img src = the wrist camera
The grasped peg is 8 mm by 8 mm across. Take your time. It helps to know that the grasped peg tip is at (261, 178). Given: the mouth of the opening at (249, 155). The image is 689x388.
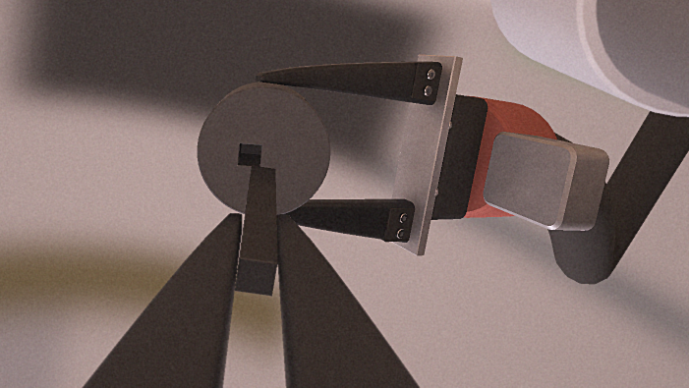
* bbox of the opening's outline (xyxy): [237, 143, 261, 167]
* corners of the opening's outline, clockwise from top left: (239, 143), (261, 145), (259, 167), (237, 165)
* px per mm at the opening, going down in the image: 2.6
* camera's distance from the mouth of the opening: 17.4 cm
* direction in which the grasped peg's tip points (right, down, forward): [0.02, -0.24, 0.97]
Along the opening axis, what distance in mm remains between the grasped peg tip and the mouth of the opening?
Can't tell exactly when looking along the axis: probably 10 to 29 mm. A side view would settle it.
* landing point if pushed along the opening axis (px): (262, 163)
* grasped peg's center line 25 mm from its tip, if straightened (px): (261, 202)
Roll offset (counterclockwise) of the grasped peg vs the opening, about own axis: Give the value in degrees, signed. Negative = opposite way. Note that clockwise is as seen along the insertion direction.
-3
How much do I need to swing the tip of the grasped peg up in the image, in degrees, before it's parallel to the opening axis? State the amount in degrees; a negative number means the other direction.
-6
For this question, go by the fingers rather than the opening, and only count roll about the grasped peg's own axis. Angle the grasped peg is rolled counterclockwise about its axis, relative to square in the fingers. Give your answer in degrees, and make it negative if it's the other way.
-7
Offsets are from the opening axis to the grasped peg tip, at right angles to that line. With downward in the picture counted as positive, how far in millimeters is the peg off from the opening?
+3.0 mm
